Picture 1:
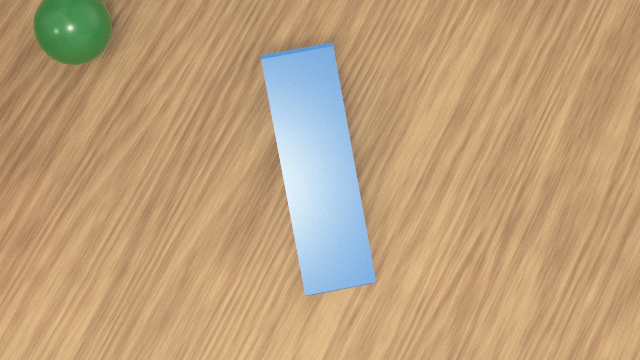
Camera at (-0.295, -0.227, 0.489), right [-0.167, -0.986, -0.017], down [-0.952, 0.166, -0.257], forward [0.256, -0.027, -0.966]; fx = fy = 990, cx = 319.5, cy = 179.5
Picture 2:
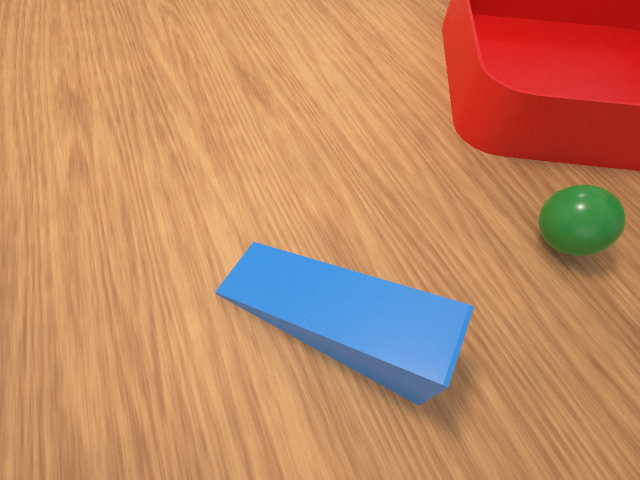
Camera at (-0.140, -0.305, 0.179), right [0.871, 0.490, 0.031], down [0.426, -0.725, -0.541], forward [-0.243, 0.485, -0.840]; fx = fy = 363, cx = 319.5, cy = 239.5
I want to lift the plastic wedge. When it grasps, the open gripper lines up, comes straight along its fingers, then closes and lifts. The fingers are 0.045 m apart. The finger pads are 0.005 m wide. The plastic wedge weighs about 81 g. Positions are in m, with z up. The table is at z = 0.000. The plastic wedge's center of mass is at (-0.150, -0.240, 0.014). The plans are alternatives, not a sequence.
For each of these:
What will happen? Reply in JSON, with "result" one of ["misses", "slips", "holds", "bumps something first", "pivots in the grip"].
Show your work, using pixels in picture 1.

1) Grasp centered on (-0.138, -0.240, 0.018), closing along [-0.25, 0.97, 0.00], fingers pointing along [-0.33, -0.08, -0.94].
Open fingertips: (266, 138) and (348, 103)
Their height above the table: 0.018 m
Way in: clear.
The fingers overlap it by 0.021 m from their tips.
Width at the pads: 0.037 m
Once gripped, the pads press on it about 10° from head-on.
Weight: about 81 g
Center of mass: (313, 143)
The pads can hold that.
Answer: {"result": "holds"}

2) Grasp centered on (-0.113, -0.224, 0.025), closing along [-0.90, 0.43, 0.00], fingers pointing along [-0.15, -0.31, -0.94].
Open fingertips: (255, 113) and (281, 32)
Their height above the table: 0.025 m
Way in: clear.
The fingers overlap it by 0.016 m from their tips.
They meet a corner or a slope.
That's too steep for friction to hold.
Answer: {"result": "slips"}

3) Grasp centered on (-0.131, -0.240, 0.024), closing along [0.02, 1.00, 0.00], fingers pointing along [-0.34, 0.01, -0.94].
Open fingertips: (261, 108) and (350, 95)
Their height above the table: 0.024 m
Way in: clear.
The fingers overlap it by 0.014 m from their tips.
Width at the pads: 0.035 m
Once gripped, the pads press on it head-on.
Weight: about 81 g
Center of mass: (313, 143)
The pads can hold that.
Answer: {"result": "holds"}

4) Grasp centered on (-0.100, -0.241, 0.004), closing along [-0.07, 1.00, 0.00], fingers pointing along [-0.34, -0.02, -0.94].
Open fingertips: (257, 69) and (340, 50)
Their height above the table: 0.004 m
Way in: clear.
Between the pads: nothing. They close 0.006 m to the side of it.
Answer: {"result": "misses"}

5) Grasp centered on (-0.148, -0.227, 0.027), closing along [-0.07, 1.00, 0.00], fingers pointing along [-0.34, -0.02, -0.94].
Open fingertips: (240, 146) and (330, 125)
Their height above the table: 0.027 m
Way in: a finger hits the plastic wedge at (332, 118).
Answer: {"result": "bumps something first"}
